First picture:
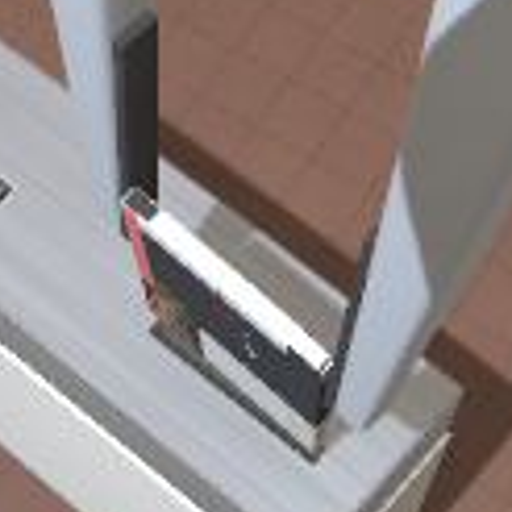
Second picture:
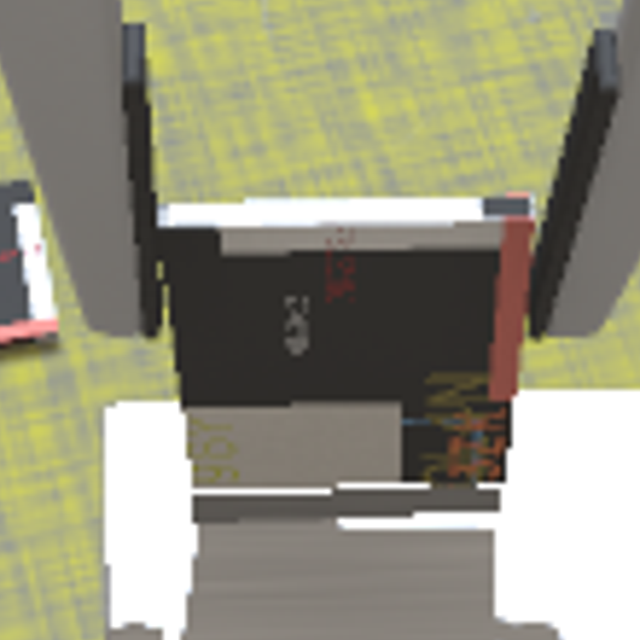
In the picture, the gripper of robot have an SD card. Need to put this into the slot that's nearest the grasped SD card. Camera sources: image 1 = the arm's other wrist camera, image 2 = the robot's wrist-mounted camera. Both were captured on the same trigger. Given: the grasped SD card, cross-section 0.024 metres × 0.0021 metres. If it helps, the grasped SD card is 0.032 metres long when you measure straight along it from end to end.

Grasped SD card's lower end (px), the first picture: [236, 373]
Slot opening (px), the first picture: [236, 389]
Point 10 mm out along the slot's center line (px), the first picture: [236, 356]
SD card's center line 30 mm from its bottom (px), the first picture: [227, 285]
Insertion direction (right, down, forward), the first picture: [0.05, 0.25, 0.97]
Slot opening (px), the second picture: [345, 504]
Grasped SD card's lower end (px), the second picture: [349, 476]
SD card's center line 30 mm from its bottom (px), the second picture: [346, 229]
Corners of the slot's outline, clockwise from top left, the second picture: [190, 494], [498, 485], [501, 513], [190, 523]
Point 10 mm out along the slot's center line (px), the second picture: [352, 445]
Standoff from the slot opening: 5 mm
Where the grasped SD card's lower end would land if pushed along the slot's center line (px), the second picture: [345, 505]
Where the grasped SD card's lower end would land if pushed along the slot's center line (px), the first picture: [236, 389]
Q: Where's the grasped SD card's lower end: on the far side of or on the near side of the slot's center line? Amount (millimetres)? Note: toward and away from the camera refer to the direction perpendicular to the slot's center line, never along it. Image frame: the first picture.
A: 0 mm
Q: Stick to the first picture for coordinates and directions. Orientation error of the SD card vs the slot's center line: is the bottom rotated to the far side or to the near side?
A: Far side
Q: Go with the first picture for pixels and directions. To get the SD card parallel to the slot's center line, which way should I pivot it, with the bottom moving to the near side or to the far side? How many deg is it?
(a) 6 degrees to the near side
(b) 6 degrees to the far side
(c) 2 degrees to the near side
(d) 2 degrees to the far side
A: a
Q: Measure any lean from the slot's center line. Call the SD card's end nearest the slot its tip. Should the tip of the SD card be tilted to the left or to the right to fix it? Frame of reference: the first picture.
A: The tip should be tilted to the left.
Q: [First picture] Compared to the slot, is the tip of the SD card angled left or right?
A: Right.
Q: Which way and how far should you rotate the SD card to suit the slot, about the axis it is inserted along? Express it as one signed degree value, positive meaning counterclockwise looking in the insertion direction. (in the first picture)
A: +2°
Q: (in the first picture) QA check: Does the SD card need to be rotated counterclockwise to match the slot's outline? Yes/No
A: Yes
